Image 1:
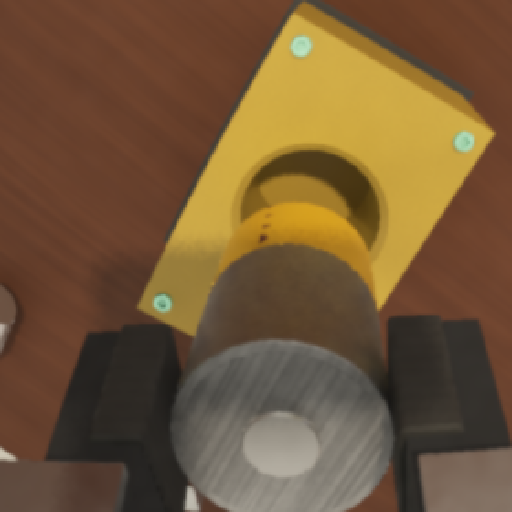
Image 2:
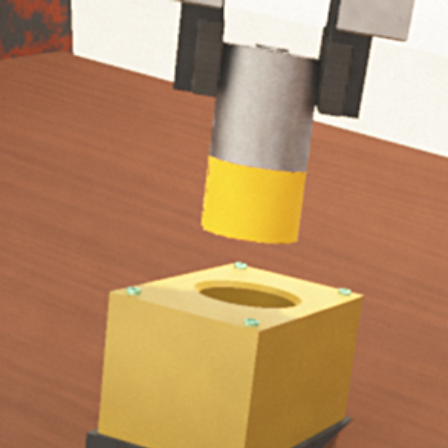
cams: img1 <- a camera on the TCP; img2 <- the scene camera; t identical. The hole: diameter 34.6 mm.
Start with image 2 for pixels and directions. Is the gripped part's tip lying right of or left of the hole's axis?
Left

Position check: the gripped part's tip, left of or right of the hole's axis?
Left

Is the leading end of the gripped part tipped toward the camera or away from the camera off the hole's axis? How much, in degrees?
1° toward

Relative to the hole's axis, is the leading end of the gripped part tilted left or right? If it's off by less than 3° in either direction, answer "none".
none

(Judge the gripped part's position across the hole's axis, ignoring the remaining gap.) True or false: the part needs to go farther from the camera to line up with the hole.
True
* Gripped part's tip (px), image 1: (296, 274)
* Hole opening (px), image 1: (309, 220)
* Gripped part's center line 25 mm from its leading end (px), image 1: (291, 327)
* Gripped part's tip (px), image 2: (249, 233)
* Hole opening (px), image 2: (248, 293)
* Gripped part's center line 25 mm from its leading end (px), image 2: (258, 160)
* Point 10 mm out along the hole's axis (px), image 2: (251, 266)
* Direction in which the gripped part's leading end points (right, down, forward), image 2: [-0.17, 0.94, 0.31]
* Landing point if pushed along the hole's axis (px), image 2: (242, 295)
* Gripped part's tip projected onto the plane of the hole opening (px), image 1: (300, 237)

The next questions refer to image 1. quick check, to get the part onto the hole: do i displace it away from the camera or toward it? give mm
toward the camera, 4.6 mm
